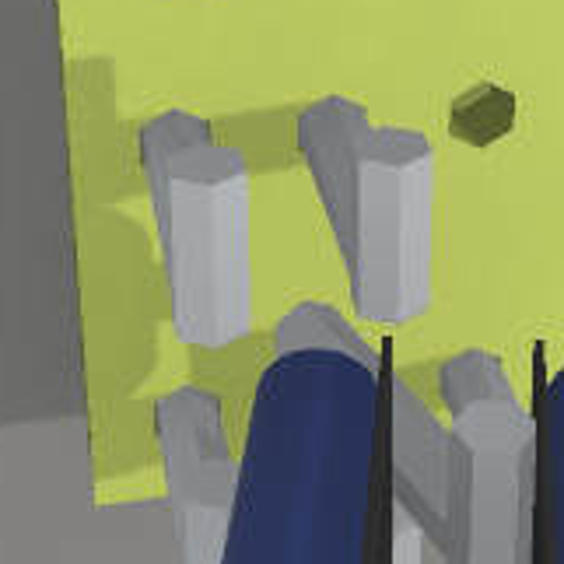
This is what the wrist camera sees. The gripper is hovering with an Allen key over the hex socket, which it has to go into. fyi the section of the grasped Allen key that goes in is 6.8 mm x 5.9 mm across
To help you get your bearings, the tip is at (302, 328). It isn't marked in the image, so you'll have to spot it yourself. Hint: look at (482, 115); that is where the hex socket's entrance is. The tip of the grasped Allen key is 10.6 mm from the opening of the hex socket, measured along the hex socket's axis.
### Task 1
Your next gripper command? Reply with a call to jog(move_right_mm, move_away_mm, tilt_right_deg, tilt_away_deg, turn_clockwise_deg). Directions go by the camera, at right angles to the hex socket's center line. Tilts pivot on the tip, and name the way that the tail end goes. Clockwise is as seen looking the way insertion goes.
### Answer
jog(23.4, -6.6, -15, -6, 1)
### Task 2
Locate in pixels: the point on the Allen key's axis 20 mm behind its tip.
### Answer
(410, 451)
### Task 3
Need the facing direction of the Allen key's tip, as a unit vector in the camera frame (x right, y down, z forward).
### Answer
[-0.54, -0.39, 0.75]
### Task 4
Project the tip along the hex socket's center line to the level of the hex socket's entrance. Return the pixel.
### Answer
(283, 266)
